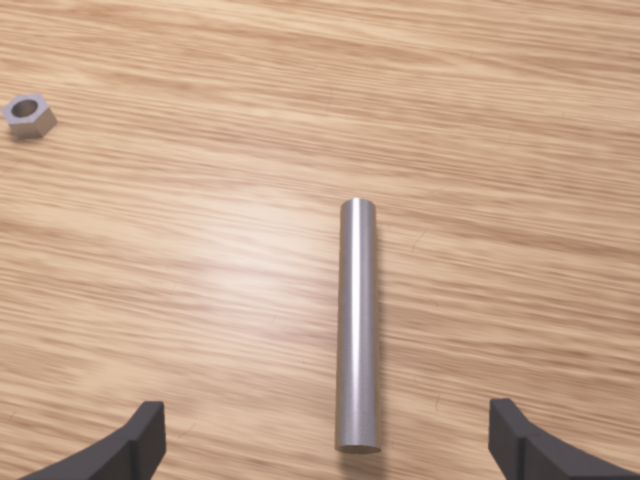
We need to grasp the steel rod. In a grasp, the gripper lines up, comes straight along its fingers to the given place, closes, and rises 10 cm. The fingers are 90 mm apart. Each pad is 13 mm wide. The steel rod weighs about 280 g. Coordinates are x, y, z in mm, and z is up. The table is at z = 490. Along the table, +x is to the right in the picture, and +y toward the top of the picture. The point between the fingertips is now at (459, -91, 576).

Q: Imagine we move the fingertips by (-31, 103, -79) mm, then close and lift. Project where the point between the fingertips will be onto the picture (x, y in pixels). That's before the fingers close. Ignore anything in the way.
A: (264, 254)

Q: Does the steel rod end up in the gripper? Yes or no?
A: No
